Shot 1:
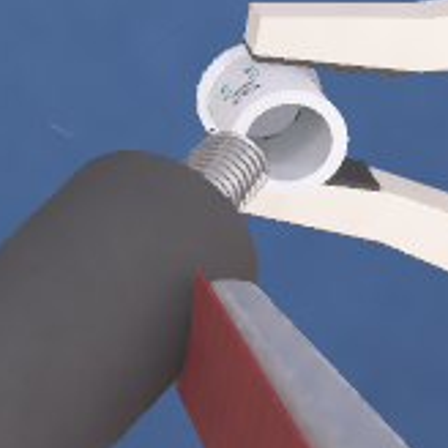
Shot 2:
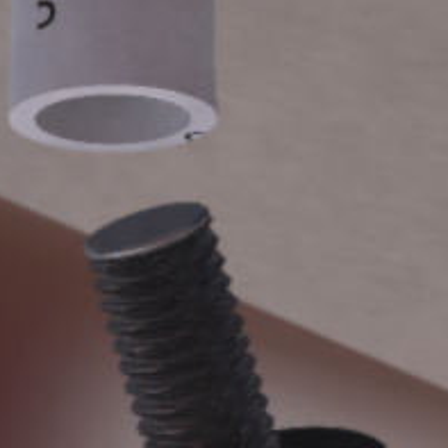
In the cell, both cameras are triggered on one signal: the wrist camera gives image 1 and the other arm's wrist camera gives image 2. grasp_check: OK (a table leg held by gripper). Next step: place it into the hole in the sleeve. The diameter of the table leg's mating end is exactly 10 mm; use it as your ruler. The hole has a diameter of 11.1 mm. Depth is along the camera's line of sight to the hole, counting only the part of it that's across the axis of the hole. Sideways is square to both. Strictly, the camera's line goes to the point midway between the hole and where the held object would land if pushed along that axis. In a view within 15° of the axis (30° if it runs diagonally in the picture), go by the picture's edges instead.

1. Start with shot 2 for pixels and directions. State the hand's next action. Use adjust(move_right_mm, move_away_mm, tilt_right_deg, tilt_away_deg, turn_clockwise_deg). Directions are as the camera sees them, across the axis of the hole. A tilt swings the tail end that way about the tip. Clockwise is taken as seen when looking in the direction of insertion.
adjust(-2.3, -7.4, -16, -30, 0)
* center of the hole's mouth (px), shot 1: [288, 142]
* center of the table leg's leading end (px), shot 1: [233, 162]
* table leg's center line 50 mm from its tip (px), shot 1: [32, 364]
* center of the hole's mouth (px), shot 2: [112, 120]
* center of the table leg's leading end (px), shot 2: [145, 225]
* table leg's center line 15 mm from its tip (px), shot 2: [203, 416]
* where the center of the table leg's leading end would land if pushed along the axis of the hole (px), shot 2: [144, 151]
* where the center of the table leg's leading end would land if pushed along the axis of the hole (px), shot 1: [227, 150]
